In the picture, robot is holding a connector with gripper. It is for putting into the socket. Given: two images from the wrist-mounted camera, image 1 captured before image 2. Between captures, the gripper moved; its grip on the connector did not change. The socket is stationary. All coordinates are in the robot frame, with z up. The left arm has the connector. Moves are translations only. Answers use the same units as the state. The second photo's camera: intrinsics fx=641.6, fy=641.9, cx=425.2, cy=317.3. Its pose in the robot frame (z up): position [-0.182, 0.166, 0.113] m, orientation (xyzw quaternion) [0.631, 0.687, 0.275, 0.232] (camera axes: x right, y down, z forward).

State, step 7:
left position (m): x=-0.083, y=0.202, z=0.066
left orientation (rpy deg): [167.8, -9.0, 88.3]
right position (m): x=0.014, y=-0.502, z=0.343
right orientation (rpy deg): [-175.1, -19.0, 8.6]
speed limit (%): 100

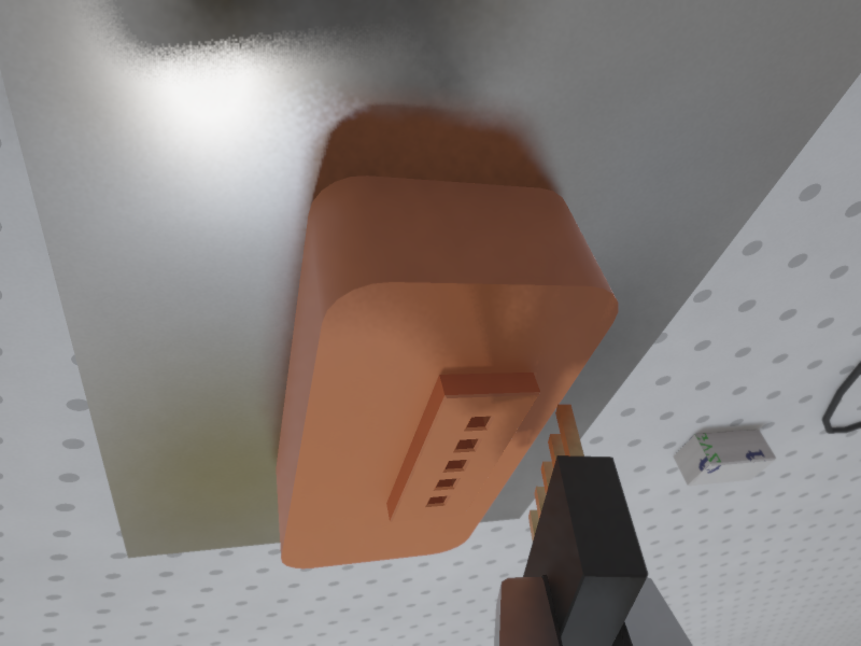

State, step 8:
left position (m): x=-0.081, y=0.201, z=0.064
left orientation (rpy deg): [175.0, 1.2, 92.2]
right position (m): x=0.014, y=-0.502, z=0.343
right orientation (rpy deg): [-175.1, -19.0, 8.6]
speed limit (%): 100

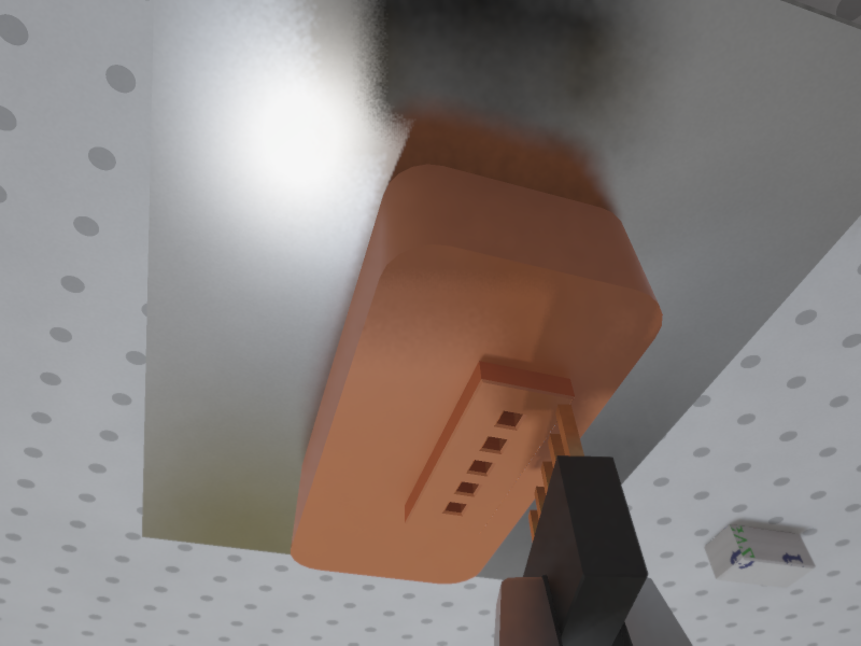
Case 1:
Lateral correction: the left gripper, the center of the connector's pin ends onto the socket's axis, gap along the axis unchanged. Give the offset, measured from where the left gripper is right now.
x=0.007, y=-0.012, z=0.000
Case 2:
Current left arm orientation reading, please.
[175.0, 1.2, 92.2]
